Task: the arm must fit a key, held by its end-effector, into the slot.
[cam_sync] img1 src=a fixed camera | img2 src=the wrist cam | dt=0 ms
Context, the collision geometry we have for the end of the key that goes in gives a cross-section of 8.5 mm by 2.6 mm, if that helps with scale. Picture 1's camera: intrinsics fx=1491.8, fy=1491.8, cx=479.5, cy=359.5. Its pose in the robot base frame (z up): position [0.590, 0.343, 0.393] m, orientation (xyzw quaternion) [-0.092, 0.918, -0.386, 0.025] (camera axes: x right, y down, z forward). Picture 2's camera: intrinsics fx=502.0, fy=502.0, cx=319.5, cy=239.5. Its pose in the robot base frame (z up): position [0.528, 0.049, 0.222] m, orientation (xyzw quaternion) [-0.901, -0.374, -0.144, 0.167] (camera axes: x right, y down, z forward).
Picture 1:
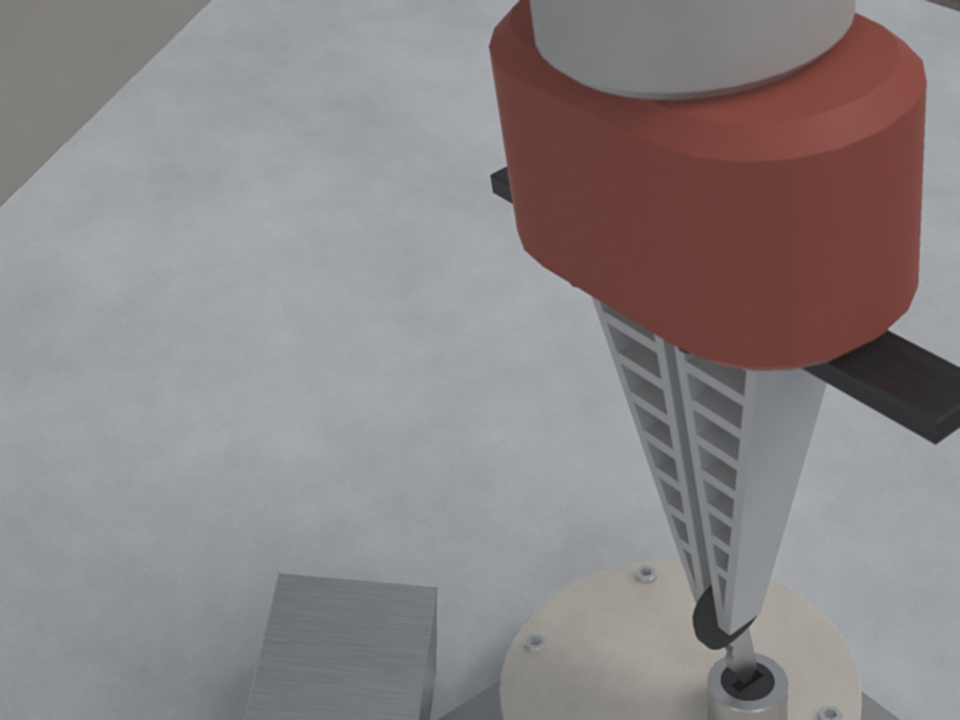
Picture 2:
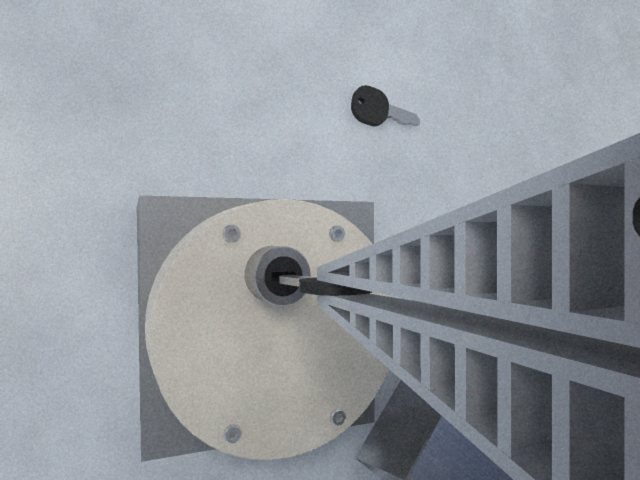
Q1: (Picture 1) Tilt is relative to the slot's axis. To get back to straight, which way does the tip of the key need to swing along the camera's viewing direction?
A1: Toward the camera
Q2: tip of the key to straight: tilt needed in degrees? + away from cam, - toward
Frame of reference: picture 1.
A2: -8°
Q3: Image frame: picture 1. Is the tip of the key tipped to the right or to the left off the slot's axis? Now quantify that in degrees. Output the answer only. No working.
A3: right, 8°
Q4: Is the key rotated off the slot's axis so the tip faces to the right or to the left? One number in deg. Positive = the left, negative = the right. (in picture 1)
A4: -8
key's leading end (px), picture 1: (743, 679)
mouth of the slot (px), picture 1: (747, 680)
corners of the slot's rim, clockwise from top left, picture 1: (730, 685), (755, 668), (764, 675), (739, 692)
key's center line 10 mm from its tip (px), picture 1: (739, 657)
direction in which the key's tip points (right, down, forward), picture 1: [0.24, 0.72, 0.65]
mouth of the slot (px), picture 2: (283, 276)
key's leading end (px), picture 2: (285, 278)
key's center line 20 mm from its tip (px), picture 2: (316, 282)
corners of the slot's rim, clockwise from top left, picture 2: (271, 272), (295, 271), (295, 280), (271, 281)
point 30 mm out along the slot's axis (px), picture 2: (315, 283)
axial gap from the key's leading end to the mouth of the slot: 0 mm
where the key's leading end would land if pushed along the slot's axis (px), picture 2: (285, 278)
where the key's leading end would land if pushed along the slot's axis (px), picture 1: (743, 680)
